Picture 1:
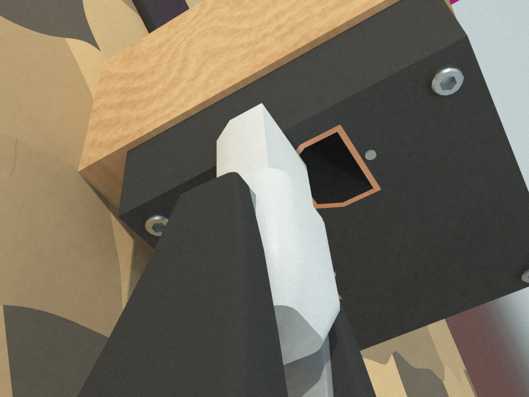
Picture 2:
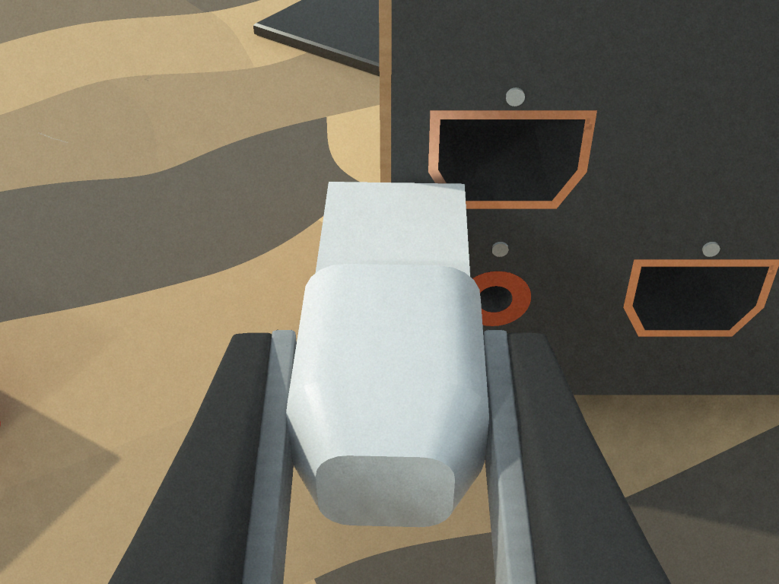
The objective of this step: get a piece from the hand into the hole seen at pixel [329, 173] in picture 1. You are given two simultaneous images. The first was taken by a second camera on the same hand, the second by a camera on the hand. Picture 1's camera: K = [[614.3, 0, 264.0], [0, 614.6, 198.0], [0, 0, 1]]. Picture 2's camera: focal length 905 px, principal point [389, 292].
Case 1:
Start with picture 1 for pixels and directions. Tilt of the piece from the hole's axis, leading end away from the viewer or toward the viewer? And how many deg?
2 degrees away

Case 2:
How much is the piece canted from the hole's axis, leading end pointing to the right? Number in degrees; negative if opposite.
+1

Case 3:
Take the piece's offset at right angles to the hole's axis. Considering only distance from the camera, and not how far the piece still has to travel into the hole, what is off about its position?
It is too close to the camera

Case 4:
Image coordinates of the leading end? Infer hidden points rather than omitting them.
[258, 148]

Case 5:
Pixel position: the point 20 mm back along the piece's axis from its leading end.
[266, 228]

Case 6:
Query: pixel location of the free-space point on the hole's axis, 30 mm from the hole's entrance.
[361, 305]

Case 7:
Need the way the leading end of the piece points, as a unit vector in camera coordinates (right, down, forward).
[-0.06, -0.66, 0.75]

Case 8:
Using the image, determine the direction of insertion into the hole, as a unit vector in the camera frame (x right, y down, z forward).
[-0.08, -0.68, 0.73]

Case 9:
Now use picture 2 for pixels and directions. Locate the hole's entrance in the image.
[508, 161]

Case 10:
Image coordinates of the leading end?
[396, 218]

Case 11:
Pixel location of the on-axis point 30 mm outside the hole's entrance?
[543, 344]

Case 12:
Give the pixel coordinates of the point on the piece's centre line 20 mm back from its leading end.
[391, 334]

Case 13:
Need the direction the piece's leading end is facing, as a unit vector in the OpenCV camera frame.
[0.03, -0.65, 0.76]

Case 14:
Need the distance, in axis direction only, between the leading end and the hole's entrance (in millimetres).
0.4

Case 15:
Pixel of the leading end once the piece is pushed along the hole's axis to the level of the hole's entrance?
[396, 216]

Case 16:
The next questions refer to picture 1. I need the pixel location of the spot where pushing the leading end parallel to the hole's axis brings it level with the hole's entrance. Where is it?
[258, 146]
